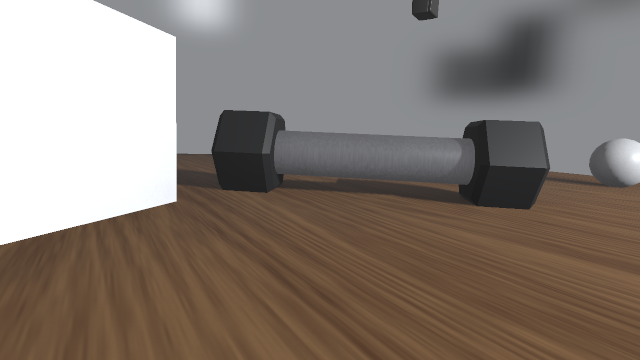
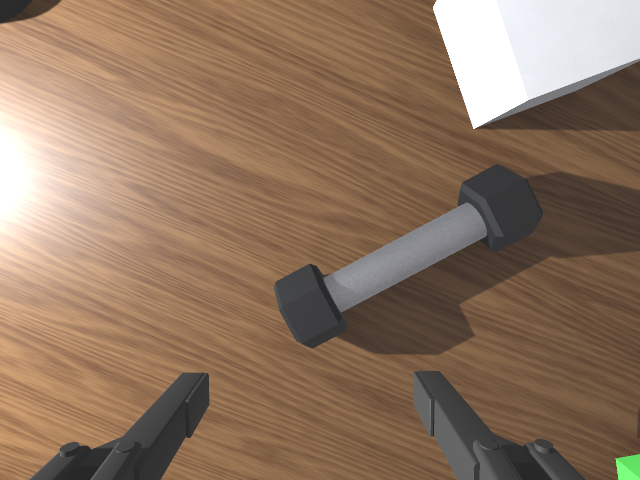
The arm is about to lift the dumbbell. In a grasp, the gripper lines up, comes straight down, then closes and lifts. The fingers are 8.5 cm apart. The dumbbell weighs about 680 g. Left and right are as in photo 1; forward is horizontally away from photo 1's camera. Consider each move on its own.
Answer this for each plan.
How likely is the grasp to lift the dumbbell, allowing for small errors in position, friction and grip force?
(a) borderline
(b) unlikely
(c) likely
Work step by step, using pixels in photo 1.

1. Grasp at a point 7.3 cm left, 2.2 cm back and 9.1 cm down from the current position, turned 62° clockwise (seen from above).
Open fingertips: [375, 183] and [369, 166]
Their height above the table: 1.4 cm
Way in: clear.
The fingers overlap it by 1.9 cm from their tips.
Width at the pads: 2.3 cm
Once gripped, the pads press on it head-on.
Weight: about 680 g
Center of mass: [370, 156], 0.1 cm horizontally from the middle of where it's gripped
The pads can hold that.
Answer: c

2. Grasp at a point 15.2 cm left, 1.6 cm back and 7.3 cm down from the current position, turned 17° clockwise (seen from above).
Open fingertips: [186, 128] and [256, 129]
Their height above the table: 3.2 cm
Way in: clear.
The fingers overlap it by 0.9 cm from their tips.
They meet a corner or a slope.
That's too steep for friction to hold.
Answer: b

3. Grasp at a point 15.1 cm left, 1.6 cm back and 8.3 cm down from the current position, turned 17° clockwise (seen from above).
Open fingertips: [187, 145] and [256, 154]
Their height above the table: 2.2 cm
Way in: clear.
The fingers overlap it by 1.9 cm from their tips.
They meet a corner or a slope.
That's too steep for friction to hold.
Answer: b
